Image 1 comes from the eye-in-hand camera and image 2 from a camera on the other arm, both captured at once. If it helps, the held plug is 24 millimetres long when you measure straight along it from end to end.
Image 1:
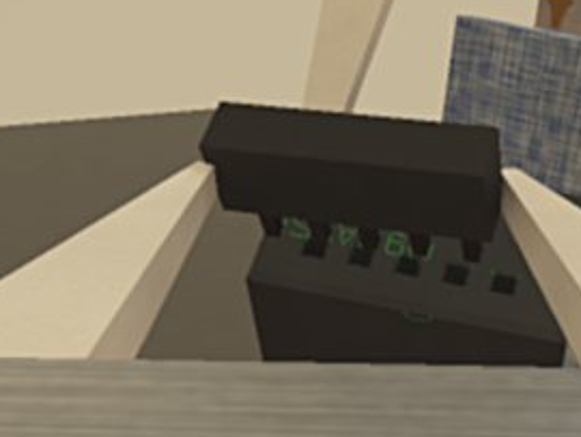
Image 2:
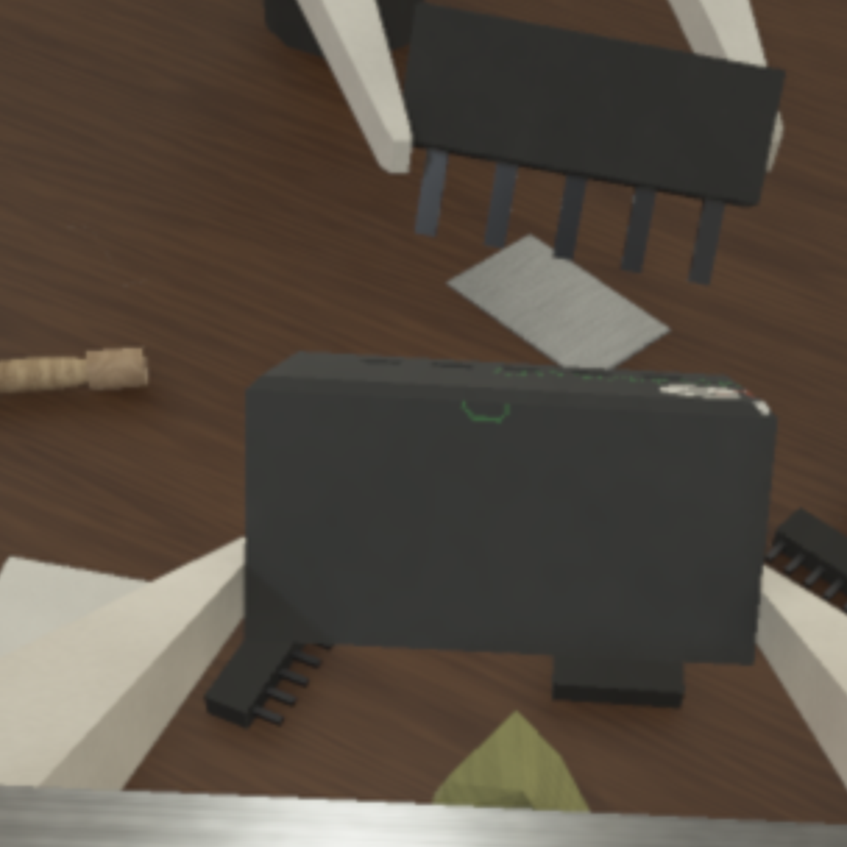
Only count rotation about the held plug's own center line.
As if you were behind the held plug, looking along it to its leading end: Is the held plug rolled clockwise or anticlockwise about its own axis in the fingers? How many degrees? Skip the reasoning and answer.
Clockwise, 15 deg
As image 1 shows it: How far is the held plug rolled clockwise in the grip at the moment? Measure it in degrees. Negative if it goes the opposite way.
15
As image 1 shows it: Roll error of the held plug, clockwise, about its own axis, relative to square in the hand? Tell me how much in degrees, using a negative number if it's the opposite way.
15
